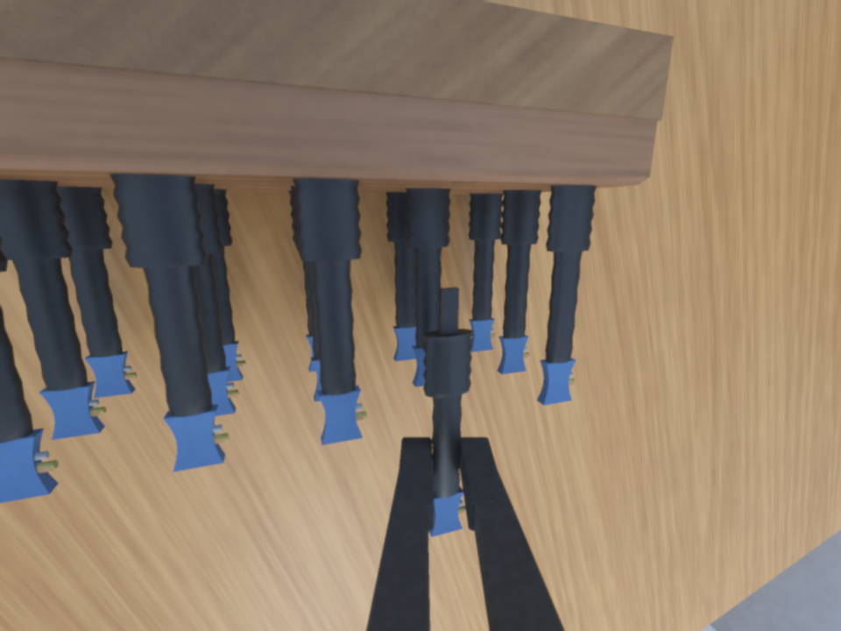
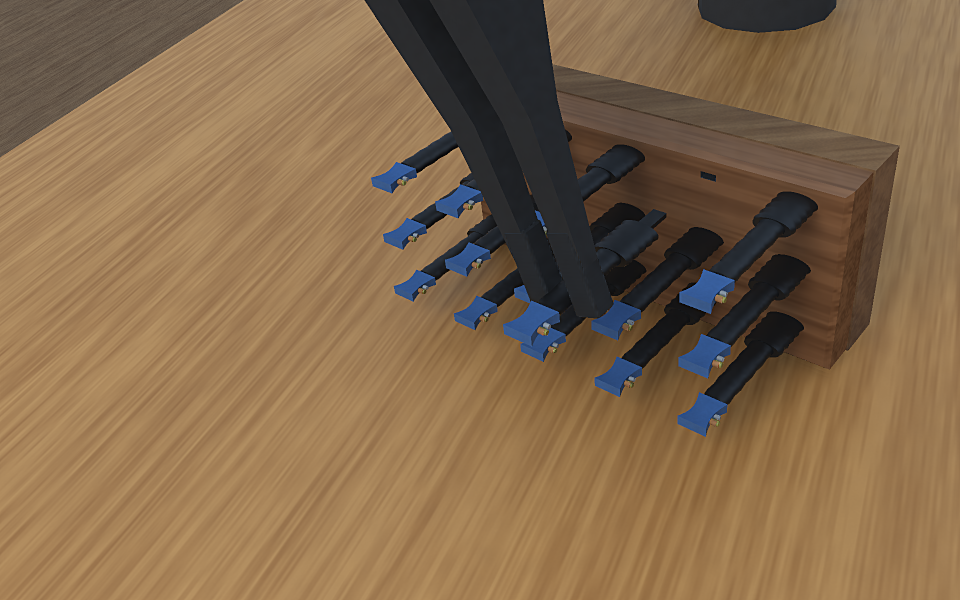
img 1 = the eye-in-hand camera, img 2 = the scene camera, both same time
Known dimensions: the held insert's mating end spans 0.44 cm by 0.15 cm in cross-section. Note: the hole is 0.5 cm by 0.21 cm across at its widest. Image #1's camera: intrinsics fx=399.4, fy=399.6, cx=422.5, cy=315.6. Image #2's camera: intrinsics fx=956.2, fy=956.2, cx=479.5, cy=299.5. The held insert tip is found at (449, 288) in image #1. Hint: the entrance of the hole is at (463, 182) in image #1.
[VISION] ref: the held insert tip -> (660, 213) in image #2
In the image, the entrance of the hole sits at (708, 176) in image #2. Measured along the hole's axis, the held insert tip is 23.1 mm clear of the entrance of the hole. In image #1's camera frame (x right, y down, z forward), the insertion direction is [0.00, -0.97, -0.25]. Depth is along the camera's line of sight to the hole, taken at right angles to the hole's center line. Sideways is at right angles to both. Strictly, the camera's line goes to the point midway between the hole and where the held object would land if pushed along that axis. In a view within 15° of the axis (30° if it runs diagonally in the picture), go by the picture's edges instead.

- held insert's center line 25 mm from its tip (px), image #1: (447, 388)
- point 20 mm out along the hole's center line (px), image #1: (461, 275)
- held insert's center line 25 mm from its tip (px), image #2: (611, 255)
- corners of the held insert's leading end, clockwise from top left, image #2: (653, 208), (666, 213), (666, 217), (653, 213)
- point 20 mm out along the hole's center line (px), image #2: (672, 206)
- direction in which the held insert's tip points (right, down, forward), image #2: [0.65, -0.52, 0.56]
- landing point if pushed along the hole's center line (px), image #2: (701, 177)
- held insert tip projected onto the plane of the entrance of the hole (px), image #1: (450, 183)
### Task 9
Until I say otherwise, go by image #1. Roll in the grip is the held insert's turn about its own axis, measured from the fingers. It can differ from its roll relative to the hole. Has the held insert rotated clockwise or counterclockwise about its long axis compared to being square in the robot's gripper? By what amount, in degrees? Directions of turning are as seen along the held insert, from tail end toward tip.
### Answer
19 degrees clockwise
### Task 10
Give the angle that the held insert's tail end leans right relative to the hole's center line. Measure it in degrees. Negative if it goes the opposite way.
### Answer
0
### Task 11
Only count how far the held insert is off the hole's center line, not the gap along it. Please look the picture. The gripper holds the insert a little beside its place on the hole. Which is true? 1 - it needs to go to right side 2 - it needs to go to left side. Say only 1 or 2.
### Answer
1
